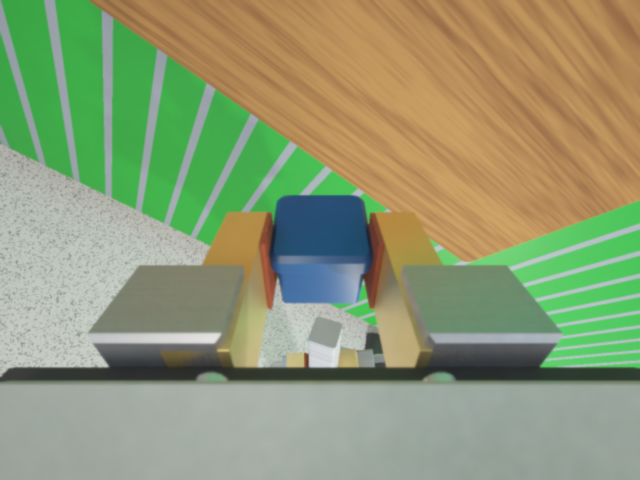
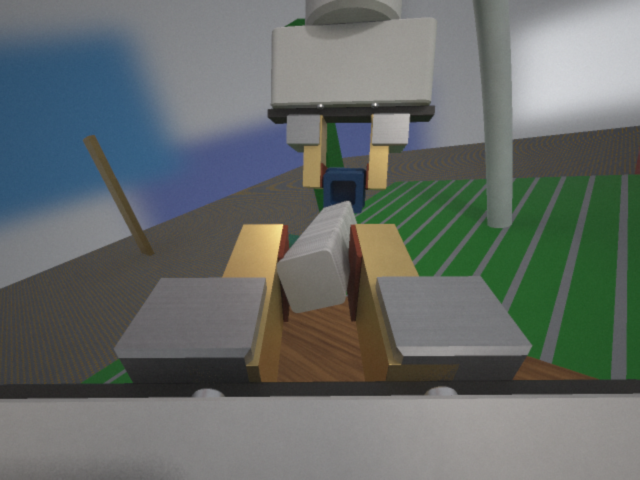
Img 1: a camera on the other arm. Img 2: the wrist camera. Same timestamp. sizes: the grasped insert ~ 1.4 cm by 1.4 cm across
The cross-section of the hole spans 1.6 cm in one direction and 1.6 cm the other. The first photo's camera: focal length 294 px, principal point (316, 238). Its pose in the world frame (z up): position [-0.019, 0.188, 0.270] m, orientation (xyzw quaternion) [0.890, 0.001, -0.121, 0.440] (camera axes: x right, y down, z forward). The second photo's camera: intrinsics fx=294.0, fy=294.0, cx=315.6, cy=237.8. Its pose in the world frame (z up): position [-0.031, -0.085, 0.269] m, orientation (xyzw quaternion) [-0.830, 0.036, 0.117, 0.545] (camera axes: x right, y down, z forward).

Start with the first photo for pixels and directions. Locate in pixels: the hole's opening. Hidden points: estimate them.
(320, 272)

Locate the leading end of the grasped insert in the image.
(325, 331)

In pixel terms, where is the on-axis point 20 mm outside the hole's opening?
(319, 302)

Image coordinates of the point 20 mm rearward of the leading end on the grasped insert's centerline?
(324, 350)

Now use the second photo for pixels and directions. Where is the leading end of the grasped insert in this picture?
(339, 218)

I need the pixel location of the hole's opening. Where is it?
(342, 193)

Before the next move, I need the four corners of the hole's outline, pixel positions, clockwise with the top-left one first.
(330, 180), (355, 181), (354, 206), (330, 205)

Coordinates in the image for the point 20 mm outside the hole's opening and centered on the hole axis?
(339, 199)

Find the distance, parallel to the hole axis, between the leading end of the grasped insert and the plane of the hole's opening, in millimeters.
52 mm

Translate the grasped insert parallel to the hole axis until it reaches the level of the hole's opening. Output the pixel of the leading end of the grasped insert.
(347, 197)

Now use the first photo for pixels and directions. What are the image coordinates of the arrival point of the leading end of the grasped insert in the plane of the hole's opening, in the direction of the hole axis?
(329, 265)

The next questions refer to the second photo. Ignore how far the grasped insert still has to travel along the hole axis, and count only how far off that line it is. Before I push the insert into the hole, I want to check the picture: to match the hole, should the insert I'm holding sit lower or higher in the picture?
higher

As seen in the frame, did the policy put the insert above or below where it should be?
Below

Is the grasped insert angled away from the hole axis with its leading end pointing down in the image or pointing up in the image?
Down

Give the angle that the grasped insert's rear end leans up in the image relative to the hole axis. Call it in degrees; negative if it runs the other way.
2

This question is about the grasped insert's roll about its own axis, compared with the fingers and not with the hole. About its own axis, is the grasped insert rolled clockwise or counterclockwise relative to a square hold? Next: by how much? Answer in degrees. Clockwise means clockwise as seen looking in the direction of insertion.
18° counterclockwise

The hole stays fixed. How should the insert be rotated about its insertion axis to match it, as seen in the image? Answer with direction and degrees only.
clockwise 19 degrees

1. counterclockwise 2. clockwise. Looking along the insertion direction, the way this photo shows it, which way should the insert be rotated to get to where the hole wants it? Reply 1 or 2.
2

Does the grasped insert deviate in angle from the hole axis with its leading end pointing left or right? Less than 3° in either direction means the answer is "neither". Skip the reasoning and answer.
neither

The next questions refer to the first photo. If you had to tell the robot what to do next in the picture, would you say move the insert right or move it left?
I'd say move it left.
